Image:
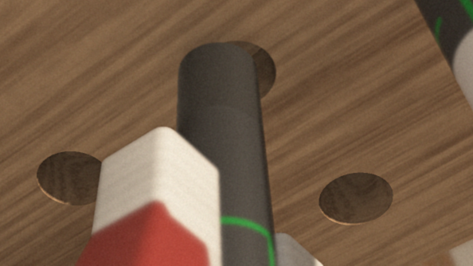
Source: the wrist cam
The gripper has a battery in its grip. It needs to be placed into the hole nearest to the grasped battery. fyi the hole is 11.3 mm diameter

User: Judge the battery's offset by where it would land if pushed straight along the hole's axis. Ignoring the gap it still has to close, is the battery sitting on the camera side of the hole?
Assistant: Yes
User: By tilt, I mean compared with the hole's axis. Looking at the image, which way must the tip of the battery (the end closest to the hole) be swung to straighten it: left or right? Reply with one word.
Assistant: left
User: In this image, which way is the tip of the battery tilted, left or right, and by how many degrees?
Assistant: Right, 1.6 degrees
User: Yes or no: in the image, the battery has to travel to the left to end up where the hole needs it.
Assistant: No
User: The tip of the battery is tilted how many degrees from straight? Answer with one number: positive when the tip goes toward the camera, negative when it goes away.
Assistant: +2.6°
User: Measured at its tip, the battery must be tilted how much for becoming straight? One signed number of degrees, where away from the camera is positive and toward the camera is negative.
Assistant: +2.6°
